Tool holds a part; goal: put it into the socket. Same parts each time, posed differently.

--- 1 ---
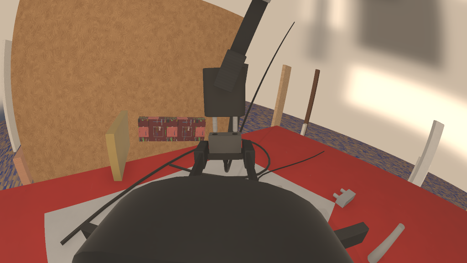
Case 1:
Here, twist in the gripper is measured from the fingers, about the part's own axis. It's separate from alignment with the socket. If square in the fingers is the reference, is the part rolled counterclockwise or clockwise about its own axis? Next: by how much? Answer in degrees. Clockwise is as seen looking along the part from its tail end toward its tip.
0 deg
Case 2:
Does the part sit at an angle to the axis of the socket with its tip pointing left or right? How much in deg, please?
0 deg
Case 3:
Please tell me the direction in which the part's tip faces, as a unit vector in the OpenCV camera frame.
[0.01, 0.94, 0.33]

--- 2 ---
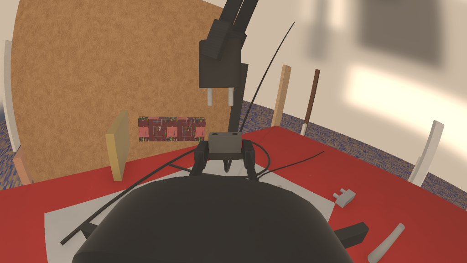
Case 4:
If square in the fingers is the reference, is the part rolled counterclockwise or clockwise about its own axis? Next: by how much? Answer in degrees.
Counterclockwise, 18 deg
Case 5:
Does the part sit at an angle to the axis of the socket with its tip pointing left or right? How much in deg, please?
Left, 1 deg
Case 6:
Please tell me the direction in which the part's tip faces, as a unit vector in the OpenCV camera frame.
[0.00, 0.97, 0.23]

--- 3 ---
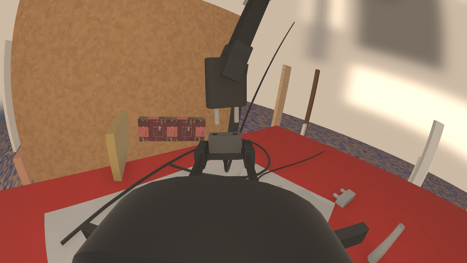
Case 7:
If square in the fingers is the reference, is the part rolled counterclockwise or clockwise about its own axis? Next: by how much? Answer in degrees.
0 deg
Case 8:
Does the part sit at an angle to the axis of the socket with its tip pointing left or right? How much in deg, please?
0 deg
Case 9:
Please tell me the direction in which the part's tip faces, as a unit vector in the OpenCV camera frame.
[0.01, 0.94, 0.33]

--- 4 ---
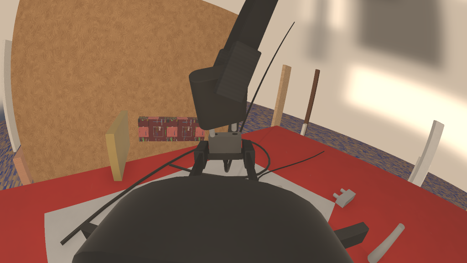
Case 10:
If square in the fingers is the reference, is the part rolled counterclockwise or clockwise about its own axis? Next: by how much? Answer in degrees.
Clockwise, 3 deg
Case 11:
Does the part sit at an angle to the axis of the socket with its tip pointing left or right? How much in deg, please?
Right, 2 deg
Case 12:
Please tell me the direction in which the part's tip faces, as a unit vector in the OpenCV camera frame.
[0.00, 0.63, 0.77]

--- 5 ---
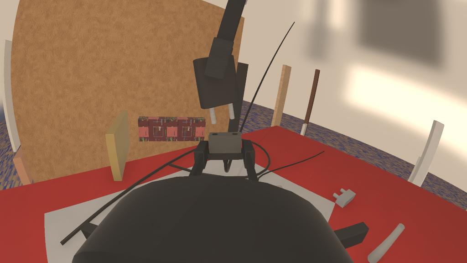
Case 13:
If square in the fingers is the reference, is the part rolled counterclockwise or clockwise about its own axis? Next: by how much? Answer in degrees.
Counterclockwise, 27 deg
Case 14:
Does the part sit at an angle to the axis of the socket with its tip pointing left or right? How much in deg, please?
Right, 7 deg
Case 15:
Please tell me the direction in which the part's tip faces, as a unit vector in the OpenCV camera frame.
[0.14, 0.94, 0.32]

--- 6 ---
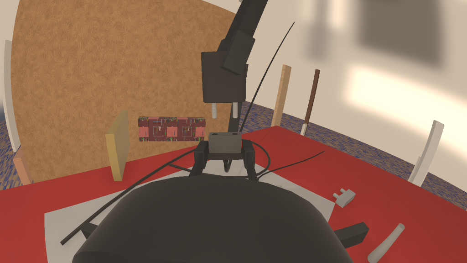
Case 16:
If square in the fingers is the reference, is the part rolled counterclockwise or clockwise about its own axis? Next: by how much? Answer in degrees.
Clockwise, 21 deg
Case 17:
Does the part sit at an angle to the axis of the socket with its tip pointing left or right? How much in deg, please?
0 deg
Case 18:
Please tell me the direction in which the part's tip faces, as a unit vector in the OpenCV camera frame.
[0.01, 0.91, 0.42]

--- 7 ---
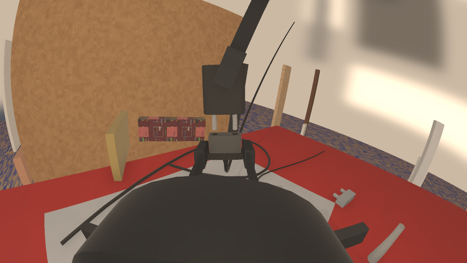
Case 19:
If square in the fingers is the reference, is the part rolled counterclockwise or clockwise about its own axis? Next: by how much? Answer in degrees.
0 deg
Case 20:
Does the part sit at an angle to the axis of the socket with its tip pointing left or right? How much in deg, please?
0 deg
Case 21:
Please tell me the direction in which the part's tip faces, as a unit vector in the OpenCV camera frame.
[0.01, 0.94, 0.33]

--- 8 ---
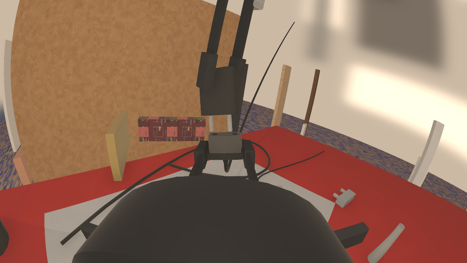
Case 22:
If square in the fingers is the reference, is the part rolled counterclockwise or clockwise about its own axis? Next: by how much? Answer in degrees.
Counterclockwise, 30 deg
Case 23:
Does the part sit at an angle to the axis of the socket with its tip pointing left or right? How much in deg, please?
Right, 2 deg
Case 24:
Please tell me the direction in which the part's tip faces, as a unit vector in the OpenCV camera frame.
[0.06, 0.99, 0.14]
